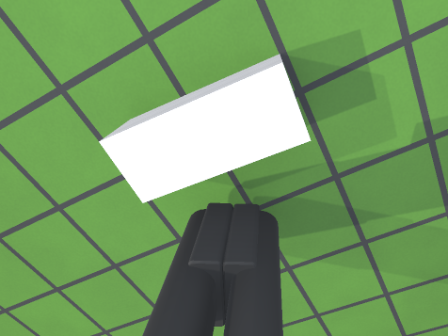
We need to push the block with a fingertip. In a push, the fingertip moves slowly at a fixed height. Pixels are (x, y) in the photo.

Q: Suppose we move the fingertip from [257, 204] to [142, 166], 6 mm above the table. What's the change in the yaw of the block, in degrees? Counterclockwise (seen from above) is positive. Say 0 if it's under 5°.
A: -28
